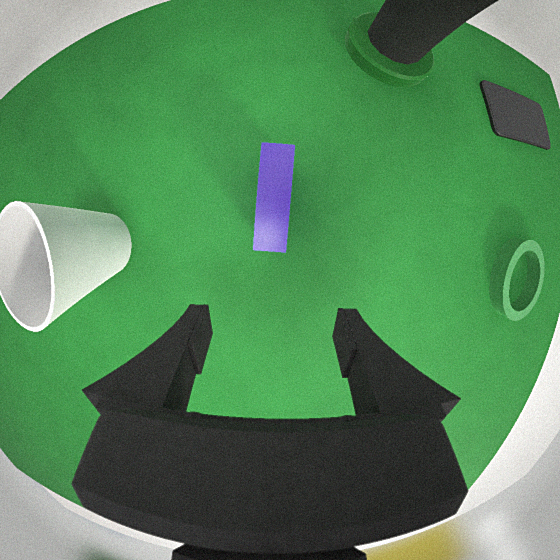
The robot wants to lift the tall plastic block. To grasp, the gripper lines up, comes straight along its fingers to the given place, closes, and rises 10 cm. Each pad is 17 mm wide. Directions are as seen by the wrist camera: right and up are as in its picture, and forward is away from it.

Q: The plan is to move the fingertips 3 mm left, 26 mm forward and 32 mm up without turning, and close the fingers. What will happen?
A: The fingers miss it, and close on air.
